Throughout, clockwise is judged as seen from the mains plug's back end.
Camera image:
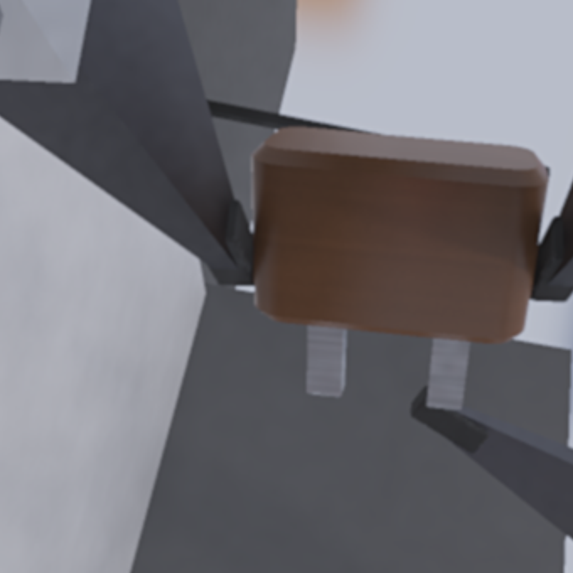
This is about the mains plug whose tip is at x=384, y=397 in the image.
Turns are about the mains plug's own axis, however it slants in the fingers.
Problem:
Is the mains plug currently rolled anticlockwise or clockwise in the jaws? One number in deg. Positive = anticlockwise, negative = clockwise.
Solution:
-5
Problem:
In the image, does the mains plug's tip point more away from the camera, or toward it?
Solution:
away
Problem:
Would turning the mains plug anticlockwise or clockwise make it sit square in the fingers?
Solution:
anticlockwise
